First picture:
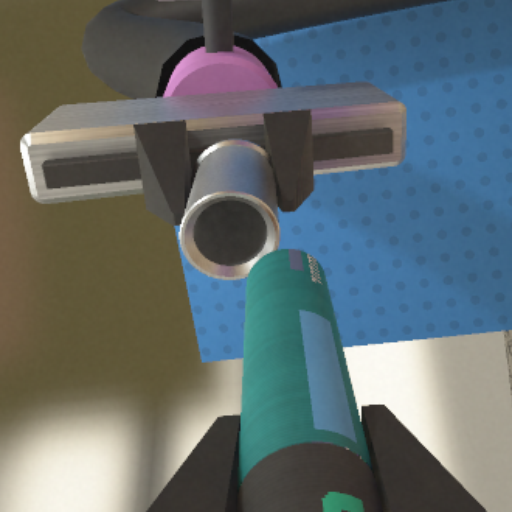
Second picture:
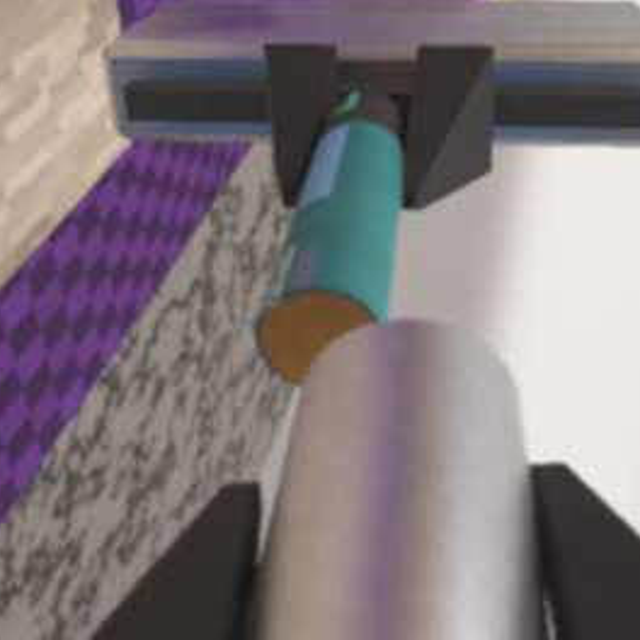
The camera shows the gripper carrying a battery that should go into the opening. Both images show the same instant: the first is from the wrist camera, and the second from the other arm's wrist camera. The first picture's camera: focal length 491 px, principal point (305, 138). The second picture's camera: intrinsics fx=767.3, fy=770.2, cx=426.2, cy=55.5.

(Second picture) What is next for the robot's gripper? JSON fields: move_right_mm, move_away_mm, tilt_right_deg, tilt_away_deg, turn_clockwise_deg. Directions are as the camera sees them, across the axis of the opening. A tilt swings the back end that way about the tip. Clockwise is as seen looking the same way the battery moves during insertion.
{"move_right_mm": 12.5, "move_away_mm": -6.0, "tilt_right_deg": 0, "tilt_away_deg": 2, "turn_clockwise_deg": 0}
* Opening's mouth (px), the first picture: (230, 237)
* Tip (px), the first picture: (286, 283)
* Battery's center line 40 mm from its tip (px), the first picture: (300, 429)
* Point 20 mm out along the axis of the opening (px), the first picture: (225, 283)
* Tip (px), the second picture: (320, 341)
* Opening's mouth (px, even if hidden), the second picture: (410, 409)
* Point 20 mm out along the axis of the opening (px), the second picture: (416, 301)
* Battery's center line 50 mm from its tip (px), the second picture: (359, 163)
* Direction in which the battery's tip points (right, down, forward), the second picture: [-0.03, 0.36, -0.93]
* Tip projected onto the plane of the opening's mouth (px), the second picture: (298, 436)
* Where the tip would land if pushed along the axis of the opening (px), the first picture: (282, 246)
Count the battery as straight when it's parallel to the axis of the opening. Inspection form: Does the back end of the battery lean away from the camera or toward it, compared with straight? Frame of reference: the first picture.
The back end leans 2° toward the camera.
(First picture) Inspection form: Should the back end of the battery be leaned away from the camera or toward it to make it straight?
The back end should be leaned 2° away from the camera.
